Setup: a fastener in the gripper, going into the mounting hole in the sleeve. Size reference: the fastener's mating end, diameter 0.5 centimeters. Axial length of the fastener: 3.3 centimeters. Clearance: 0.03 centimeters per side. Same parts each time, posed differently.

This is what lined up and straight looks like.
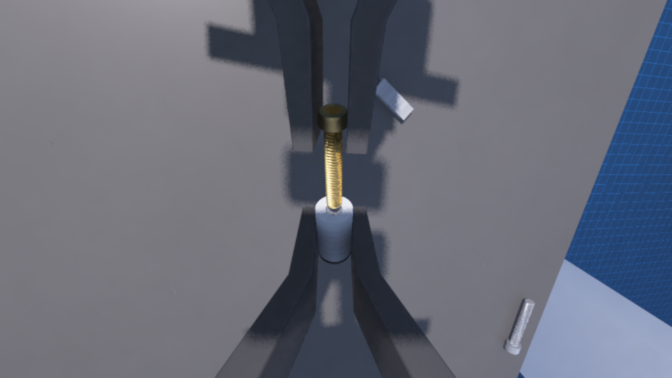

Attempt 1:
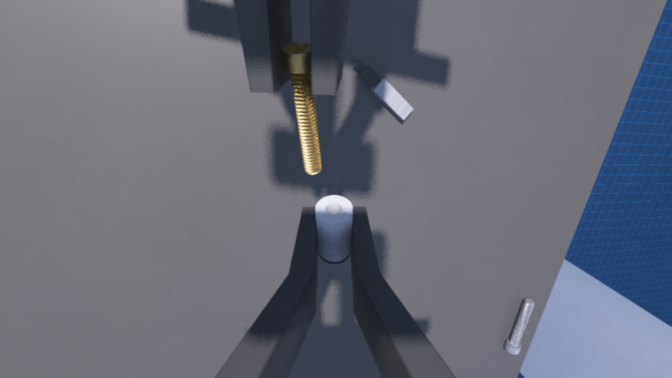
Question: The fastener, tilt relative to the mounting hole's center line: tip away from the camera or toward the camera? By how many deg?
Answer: 1 deg toward
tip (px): (313, 169)
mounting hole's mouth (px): (334, 208)
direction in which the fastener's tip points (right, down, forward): [0.04, 0.72, 0.69]

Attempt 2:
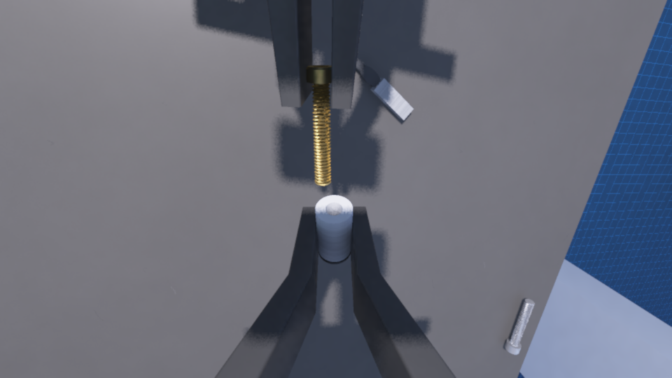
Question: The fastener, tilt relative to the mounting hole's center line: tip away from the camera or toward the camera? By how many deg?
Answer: 18 deg toward
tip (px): (322, 182)
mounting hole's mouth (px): (334, 208)
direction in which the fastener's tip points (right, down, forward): [0.00, 0.89, 0.45]

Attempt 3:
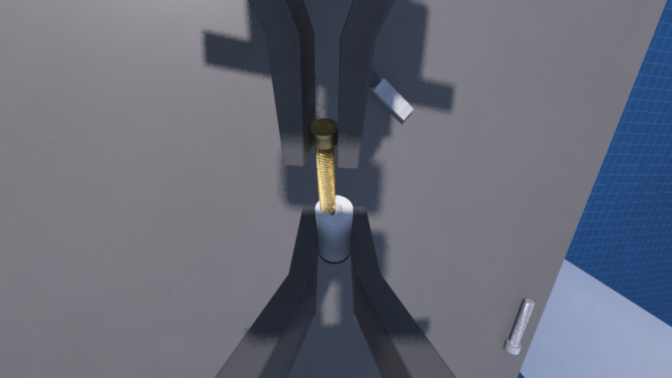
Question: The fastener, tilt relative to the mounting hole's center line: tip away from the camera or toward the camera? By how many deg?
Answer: 6 deg away
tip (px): (327, 208)
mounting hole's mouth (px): (334, 208)
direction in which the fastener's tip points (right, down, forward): [0.00, 0.63, 0.77]

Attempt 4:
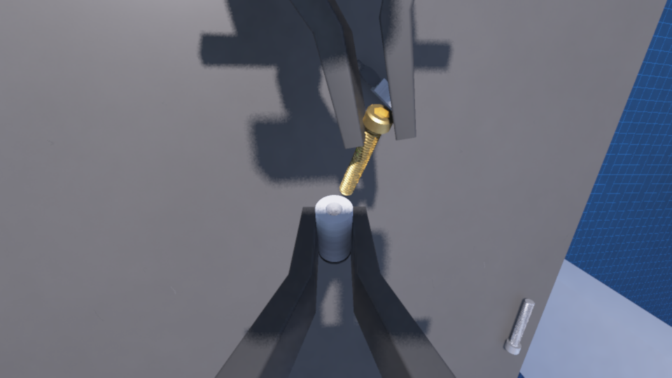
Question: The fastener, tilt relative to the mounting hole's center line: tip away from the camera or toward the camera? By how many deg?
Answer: 7 deg away
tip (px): (346, 189)
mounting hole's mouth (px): (334, 208)
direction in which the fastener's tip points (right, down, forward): [-0.25, 0.60, 0.76]

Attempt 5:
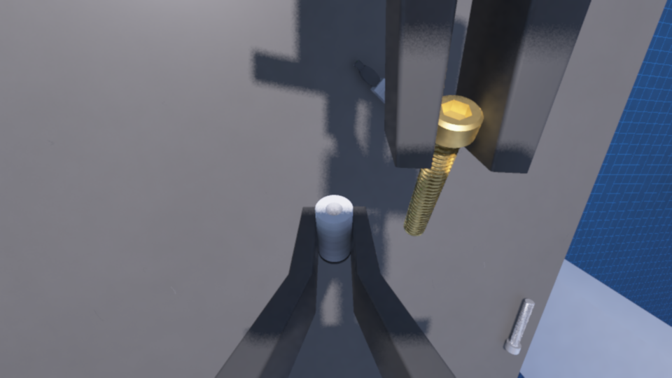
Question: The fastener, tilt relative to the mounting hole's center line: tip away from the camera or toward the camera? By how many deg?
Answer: 8 deg away
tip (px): (414, 227)
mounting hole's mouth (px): (334, 208)
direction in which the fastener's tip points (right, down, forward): [0.02, 0.60, 0.80]

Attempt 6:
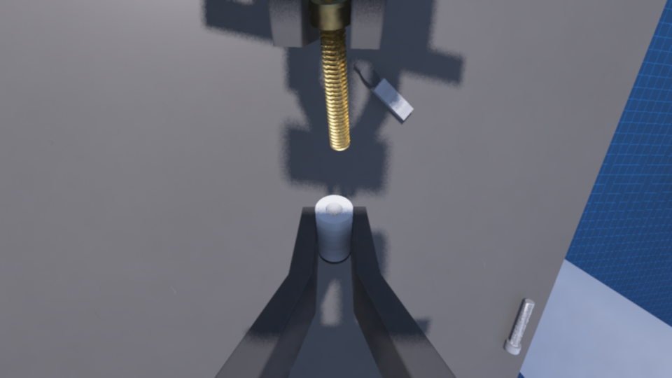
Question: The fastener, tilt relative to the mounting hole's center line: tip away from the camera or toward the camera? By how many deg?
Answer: 5 deg away
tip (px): (339, 144)
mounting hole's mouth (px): (334, 208)
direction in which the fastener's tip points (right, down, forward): [0.06, 0.64, 0.77]
